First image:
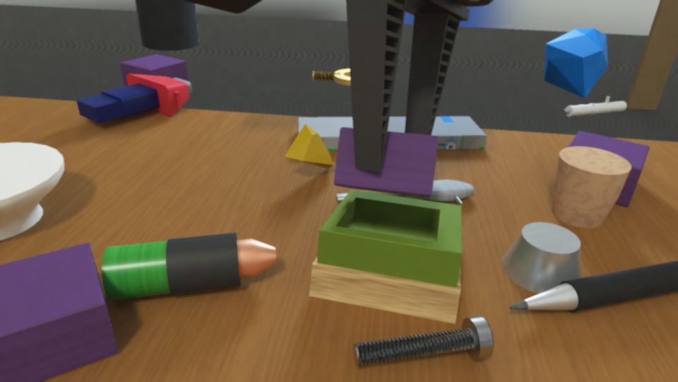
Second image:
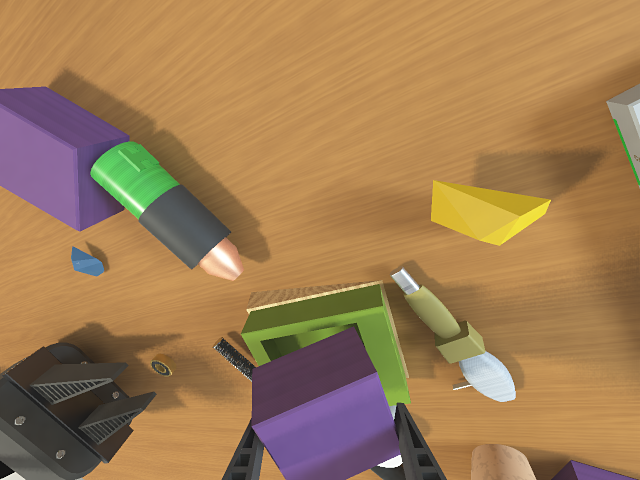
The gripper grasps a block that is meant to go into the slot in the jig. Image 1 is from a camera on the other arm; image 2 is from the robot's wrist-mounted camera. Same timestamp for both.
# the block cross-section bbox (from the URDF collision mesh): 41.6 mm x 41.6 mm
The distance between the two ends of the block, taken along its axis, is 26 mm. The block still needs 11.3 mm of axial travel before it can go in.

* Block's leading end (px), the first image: (386, 192)
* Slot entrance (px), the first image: (391, 217)
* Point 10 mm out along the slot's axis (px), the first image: (394, 196)
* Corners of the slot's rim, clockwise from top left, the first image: (355, 197), (440, 209), (436, 242), (335, 226)
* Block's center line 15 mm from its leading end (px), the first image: (389, 160)
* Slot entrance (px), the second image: (322, 367)
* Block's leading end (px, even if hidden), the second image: (320, 383)
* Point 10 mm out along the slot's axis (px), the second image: (320, 387)
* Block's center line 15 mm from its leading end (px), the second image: (328, 414)
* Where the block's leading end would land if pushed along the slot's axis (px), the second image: (322, 360)
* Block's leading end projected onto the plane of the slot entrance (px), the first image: (383, 214)

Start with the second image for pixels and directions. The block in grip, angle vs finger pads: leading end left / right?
Left

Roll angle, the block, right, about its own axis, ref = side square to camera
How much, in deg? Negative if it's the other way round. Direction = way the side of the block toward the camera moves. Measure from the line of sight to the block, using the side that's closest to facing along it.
-8

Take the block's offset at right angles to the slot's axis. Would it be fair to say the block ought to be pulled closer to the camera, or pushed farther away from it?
pushed

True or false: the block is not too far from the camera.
True

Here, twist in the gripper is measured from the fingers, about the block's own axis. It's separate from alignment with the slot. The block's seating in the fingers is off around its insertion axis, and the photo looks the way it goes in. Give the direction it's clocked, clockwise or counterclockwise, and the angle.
counterclockwise, 19°

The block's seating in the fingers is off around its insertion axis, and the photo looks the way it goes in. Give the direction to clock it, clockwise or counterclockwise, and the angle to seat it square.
clockwise, 19°

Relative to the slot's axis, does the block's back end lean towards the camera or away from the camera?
Towards

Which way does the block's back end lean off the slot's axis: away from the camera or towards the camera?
Towards

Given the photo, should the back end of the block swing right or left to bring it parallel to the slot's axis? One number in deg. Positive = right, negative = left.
-16

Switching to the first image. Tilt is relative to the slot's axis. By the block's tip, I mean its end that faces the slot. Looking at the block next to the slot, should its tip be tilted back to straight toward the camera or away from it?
Its tip should be tilted back away from the camera.

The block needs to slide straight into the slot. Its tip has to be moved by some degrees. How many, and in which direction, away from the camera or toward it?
18 degrees, away from the camera.
